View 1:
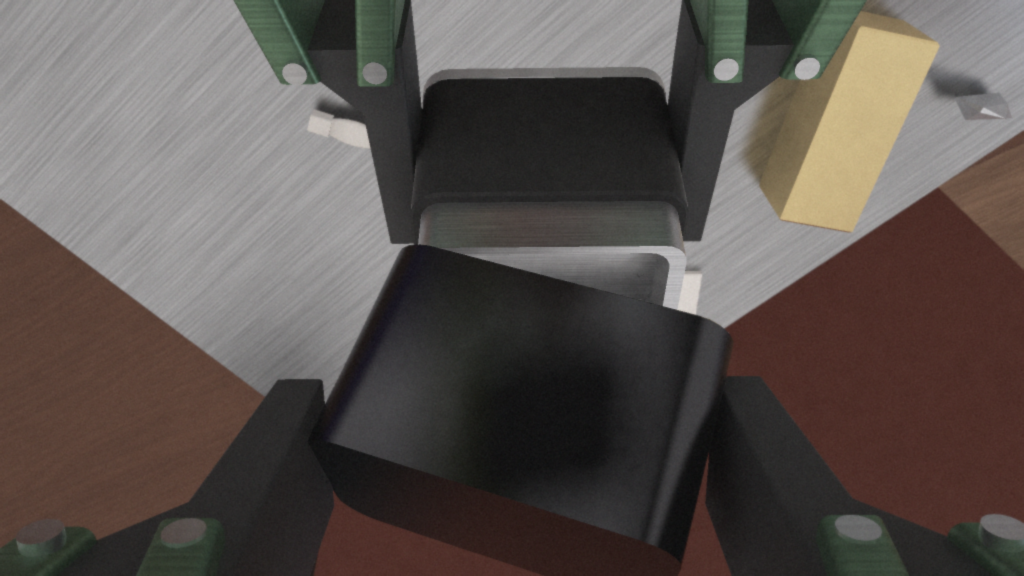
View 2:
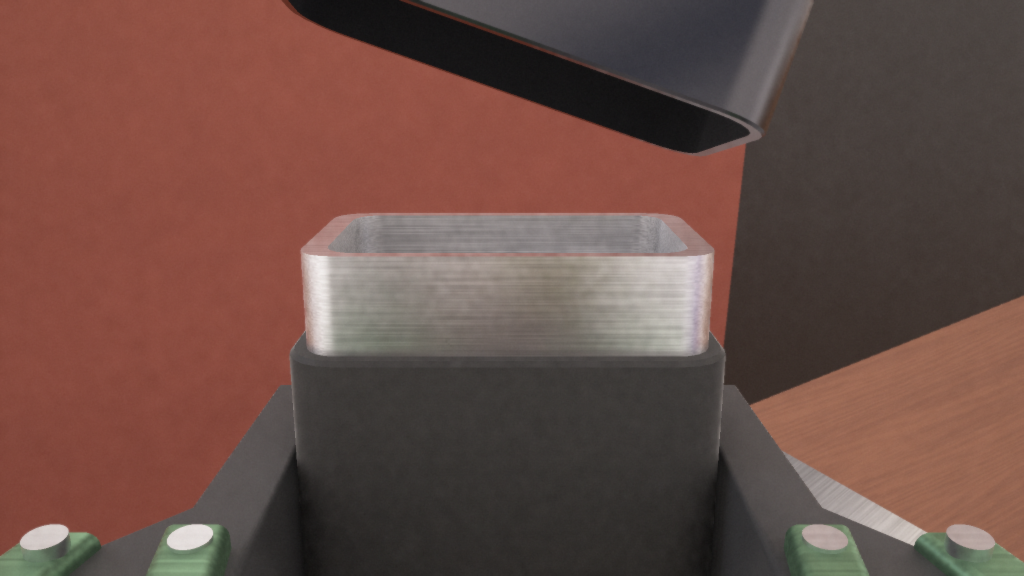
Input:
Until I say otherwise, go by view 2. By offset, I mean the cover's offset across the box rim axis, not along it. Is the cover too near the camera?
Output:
Yes
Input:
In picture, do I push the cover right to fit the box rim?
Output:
Yes
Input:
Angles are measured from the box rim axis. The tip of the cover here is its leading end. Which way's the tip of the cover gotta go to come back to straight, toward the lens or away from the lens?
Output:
Away
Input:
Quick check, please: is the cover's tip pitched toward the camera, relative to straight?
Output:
Yes
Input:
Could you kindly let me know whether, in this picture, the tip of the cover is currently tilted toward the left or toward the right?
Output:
The tip is tilted toward the left.
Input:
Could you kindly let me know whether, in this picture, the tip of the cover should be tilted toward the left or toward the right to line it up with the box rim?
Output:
The tip should be tilted toward the right.
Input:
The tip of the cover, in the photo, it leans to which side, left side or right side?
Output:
left
